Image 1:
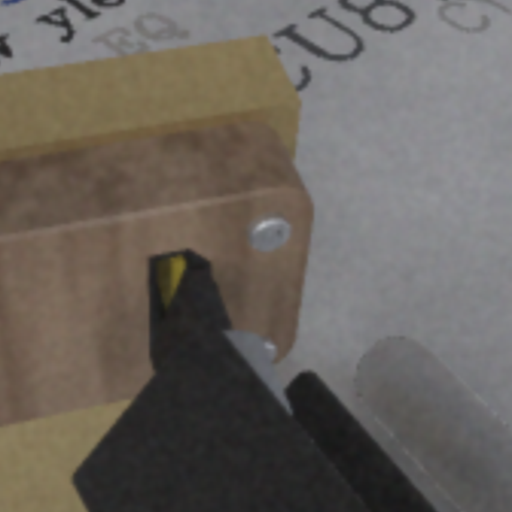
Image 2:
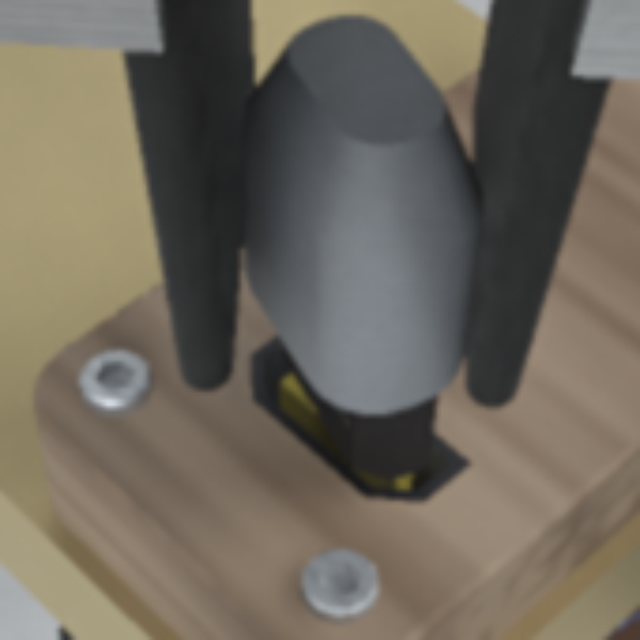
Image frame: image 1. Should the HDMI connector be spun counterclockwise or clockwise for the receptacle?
Counterclockwise

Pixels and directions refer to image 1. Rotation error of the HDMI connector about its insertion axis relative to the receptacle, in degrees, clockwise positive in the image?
+16.3

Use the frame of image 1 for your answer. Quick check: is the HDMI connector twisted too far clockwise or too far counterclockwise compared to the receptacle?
clockwise
